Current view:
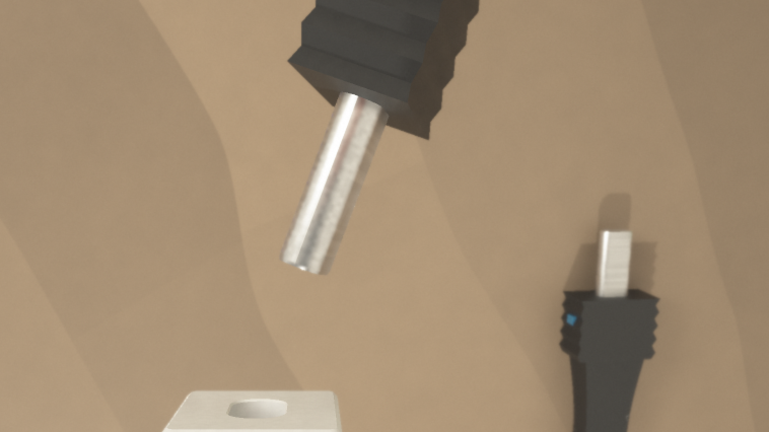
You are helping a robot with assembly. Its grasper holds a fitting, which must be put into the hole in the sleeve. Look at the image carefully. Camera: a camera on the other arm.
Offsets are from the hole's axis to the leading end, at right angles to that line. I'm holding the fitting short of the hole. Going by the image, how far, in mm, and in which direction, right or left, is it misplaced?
4.1 mm, right
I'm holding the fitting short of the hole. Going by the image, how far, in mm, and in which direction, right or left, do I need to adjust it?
4.1 mm, left
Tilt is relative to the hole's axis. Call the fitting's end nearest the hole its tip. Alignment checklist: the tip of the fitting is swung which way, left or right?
left
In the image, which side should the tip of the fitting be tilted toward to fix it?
Right
